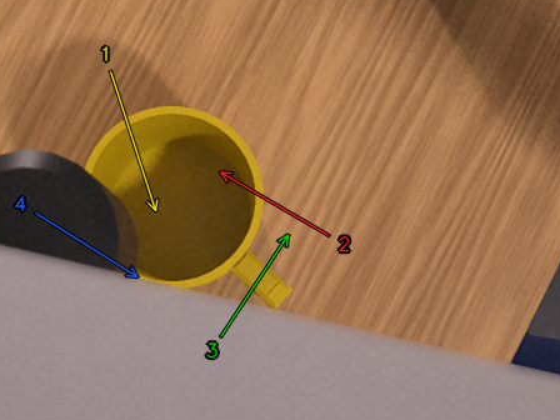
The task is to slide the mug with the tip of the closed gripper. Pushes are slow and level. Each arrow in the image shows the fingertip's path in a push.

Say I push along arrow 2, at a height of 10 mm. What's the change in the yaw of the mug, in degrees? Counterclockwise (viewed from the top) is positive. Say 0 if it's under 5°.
40
